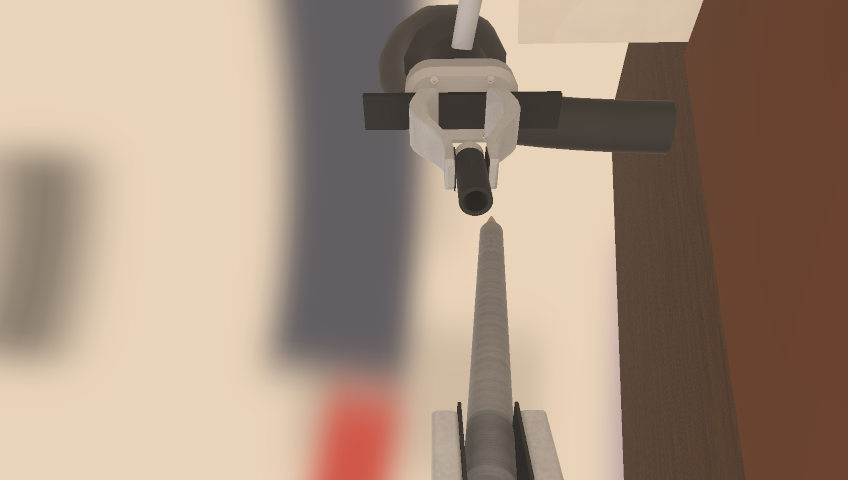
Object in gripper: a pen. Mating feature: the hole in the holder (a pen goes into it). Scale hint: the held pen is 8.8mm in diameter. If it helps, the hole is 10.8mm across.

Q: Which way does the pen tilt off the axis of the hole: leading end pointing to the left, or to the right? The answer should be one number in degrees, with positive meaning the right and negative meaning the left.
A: +4
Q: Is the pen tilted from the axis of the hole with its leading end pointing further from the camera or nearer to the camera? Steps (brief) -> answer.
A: If it were straight, the pen would be seen about 34° from end-on
It's seen about 18° from end-on
Its back end leans 34 - 18 = 16° nearer to the camera, so its leading end points further from the camera
=> further
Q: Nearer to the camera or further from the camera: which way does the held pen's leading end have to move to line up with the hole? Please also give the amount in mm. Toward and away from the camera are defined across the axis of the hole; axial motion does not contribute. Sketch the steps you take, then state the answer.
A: Leading end at (491, 216), hole at (476, 202)
Gap along the axis ≈ 13.7 mm
Pushed straight in, it lands at (488, 199)
Its miss has a component of 0.1 px nearer to the camera
Scale that way ≈ 1.9 px/mm
Offset = 0.1 / 1.9 = 0.1 mm
=> 0.1 mm further
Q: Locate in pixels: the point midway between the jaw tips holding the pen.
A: (485, 433)
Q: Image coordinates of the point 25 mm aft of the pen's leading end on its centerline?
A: (491, 237)
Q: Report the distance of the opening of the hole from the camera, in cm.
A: 22.7 cm
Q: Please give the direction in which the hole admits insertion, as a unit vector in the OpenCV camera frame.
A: [0.00, -0.59, 0.81]
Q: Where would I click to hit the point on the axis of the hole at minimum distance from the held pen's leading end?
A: (478, 219)
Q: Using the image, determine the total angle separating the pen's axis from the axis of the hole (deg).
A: 17
